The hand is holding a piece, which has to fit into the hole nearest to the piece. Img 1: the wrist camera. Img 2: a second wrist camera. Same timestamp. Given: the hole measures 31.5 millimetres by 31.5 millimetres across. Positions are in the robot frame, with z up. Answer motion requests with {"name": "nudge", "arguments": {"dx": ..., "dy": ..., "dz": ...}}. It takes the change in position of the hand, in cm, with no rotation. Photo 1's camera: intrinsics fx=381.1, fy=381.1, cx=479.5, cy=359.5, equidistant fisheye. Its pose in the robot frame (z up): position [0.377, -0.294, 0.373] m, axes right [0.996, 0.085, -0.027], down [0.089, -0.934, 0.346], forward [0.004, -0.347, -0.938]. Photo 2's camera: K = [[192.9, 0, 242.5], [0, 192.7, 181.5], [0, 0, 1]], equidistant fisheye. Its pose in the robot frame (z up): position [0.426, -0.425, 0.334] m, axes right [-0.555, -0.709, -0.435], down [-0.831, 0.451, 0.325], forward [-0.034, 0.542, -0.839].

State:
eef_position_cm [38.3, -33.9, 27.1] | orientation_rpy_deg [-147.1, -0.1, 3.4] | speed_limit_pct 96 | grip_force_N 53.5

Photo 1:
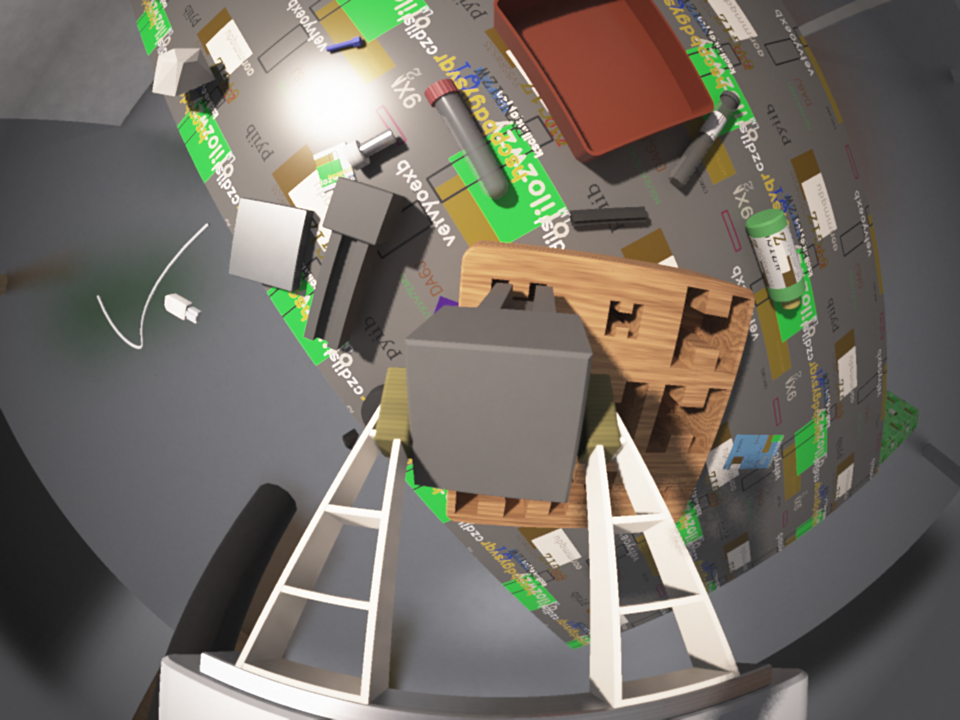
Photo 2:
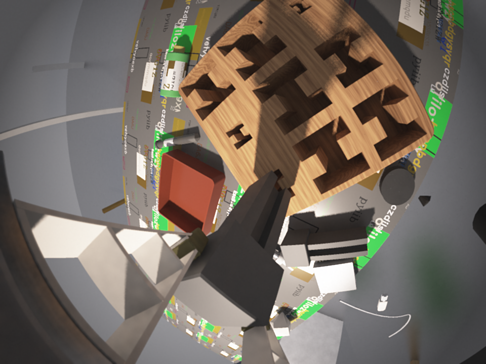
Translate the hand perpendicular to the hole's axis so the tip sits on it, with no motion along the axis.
{"name": "nudge", "arguments": {"dx": -0.3, "dy": 0.0, "dz": 0.0}}

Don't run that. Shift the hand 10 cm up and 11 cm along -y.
{"name": "nudge", "arguments": {"dx": 0.0, "dy": -11.0, "dz": 10.0}}
